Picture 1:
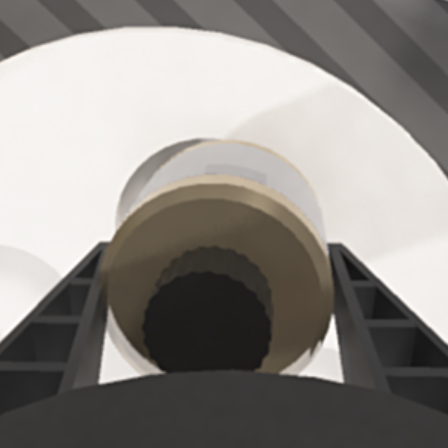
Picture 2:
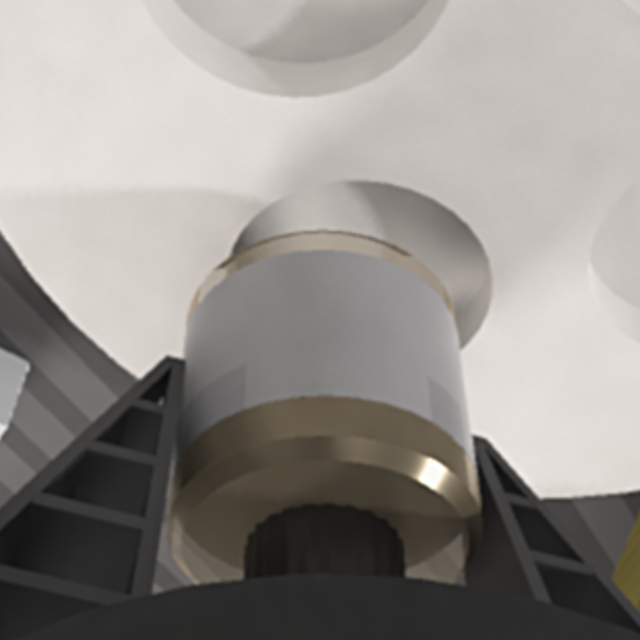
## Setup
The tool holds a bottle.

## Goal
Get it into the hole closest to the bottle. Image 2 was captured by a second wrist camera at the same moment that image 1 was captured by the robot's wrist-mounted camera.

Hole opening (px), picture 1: [205, 228]
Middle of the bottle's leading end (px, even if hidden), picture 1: [228, 230]
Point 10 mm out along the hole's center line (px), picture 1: [205, 242]
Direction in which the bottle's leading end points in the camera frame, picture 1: [0.14, -0.29, 0.95]
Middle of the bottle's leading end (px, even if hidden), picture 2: [319, 325]
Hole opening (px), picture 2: [357, 290]
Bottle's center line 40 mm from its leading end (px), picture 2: [323, 547]
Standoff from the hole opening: 8 mm
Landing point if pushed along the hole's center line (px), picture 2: [323, 291]
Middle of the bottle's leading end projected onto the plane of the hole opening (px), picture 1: [227, 219]
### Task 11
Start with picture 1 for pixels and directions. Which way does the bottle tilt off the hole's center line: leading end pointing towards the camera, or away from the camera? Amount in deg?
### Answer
Away, 1°
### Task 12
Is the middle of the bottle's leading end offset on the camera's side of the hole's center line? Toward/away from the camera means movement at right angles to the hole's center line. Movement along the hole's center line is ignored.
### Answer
Yes
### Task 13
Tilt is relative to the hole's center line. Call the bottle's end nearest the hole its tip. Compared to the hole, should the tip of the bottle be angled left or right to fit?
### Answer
Left.
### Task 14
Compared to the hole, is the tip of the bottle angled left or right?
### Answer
Right.
